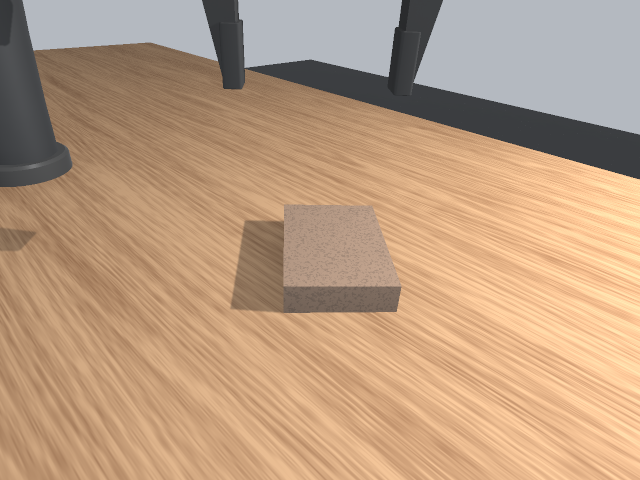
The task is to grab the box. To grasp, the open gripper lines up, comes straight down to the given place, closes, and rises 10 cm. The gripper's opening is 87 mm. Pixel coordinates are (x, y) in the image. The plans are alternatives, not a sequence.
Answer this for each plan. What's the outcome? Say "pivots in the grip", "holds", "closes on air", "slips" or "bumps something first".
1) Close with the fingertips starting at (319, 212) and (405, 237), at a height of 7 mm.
slips
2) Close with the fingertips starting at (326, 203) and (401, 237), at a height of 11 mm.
slips
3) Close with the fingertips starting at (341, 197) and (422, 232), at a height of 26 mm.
closes on air
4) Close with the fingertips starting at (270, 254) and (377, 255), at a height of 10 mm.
bumps something first
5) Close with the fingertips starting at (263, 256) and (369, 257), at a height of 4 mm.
bumps something first
